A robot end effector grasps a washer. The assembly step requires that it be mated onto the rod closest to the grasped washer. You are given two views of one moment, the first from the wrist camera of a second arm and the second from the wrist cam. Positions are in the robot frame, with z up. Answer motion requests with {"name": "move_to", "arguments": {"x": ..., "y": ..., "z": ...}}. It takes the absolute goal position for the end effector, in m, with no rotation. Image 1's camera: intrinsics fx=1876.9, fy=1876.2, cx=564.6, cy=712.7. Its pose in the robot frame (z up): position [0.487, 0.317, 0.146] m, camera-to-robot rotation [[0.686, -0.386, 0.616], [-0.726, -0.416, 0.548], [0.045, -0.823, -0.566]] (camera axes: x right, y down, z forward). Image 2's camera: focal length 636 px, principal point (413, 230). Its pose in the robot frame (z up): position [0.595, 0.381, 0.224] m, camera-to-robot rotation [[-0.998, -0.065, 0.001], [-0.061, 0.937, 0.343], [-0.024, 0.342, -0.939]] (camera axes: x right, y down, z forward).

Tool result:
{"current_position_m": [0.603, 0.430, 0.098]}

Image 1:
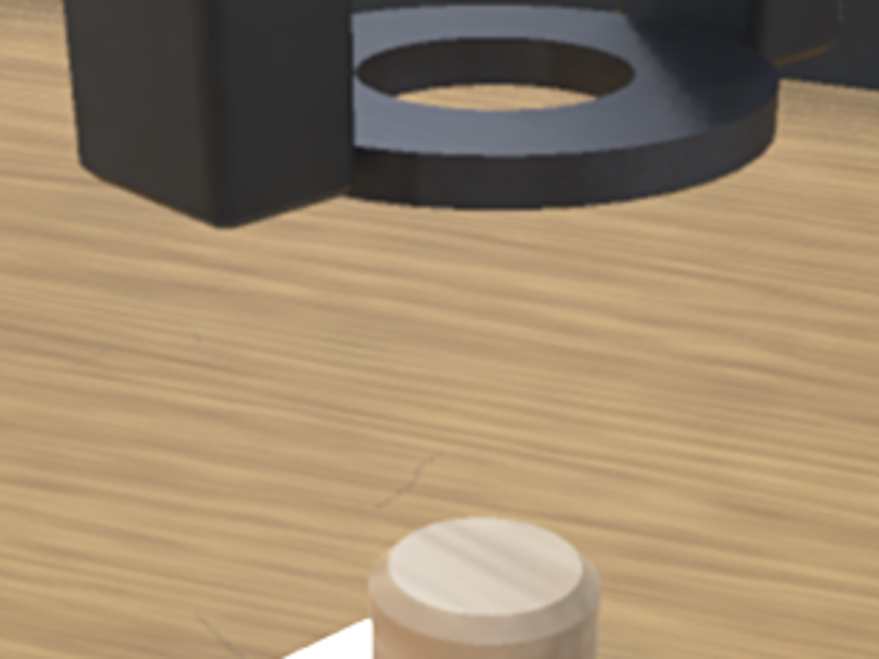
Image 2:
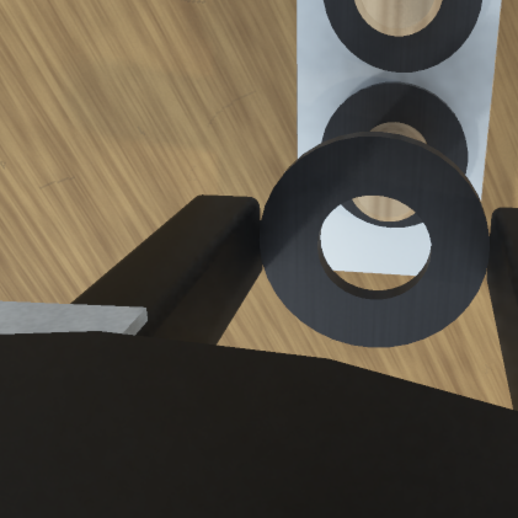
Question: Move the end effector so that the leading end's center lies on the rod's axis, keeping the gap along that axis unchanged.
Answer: {"name": "move_to", "arguments": {"x": 0.603, "y": 0.430, "z": 0.098}}
